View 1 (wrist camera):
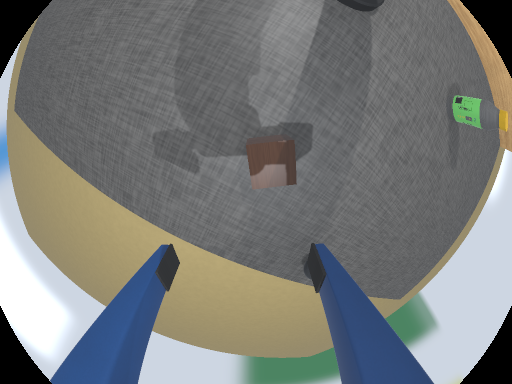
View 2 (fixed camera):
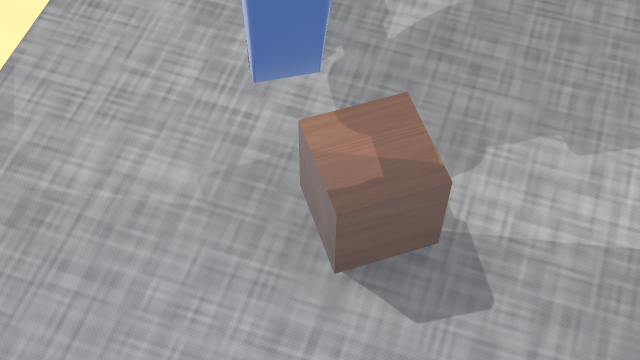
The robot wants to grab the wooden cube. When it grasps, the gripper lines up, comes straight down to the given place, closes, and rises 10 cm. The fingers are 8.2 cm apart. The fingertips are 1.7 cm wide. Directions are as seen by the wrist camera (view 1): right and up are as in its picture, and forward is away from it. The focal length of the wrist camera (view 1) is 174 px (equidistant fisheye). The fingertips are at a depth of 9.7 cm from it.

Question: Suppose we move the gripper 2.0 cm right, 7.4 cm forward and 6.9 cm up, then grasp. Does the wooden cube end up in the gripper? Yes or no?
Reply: Yes
